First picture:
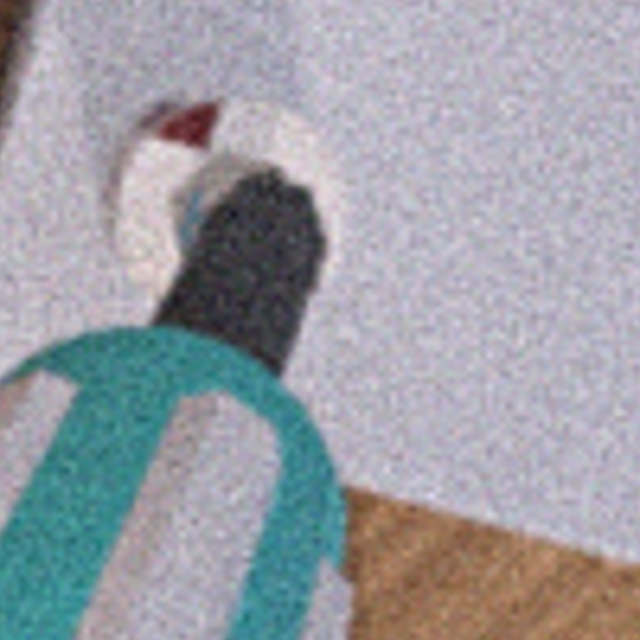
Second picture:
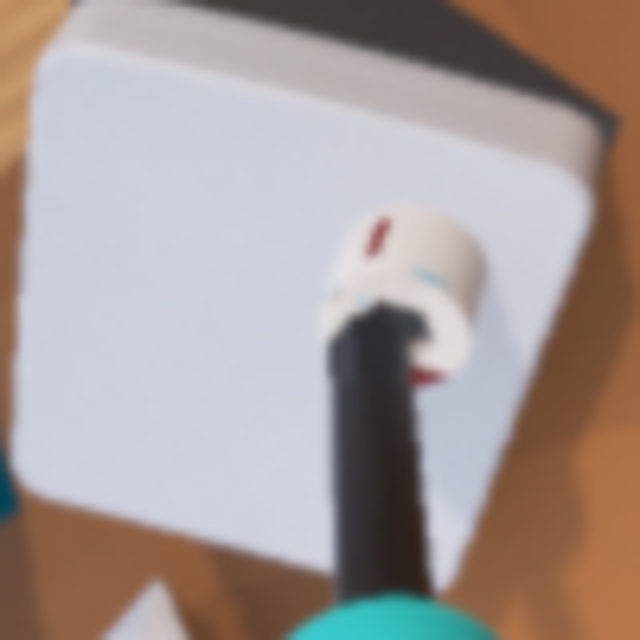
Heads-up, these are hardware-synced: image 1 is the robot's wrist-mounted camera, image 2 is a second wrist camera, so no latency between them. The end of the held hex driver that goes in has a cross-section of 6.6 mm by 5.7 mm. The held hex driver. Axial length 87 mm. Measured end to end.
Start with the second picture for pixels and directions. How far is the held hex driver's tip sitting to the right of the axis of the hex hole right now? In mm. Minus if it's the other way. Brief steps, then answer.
Tip at [368, 341], hex hole at [394, 332]
Gap along the axis ≈ 1.8 mm
Pushed straight in, it lands at [373, 326]
Its miss has a component of 21.5 px to the left
Scale that way ≈ 12.65 px/mm
Offset = 21.5 / 12.65 = 1.7 mm
Answer: -1.7
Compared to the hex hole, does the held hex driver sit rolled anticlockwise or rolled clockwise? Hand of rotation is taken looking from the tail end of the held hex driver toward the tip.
Anticlockwise
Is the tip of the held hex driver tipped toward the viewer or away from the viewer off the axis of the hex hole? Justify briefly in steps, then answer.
Tip at [368, 341]
30 mm back along its center line: [383, 581]
If it were straight, that would be at [279, 631]
The difference has a component of 61.9 px toward the viewer
At about 9.21 px/mm, that's 61.9 / 9.21 = 6.7 mm
Its tail end leans asin(6.7 / 30) = 13° that way, so its tip points away from the viewer
Answer: Away
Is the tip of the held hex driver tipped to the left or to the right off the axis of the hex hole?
Left
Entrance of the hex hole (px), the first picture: [232, 216]
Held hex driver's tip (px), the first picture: [268, 229]
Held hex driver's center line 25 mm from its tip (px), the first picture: [201, 384]
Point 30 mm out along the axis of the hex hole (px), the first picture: [322, 298]
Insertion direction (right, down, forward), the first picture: [-0.05, -0.26, 0.96]
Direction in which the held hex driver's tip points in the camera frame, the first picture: [0.20, -0.40, 0.89]
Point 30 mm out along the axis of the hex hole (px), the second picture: [308, 617]
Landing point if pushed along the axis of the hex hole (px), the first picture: [263, 224]
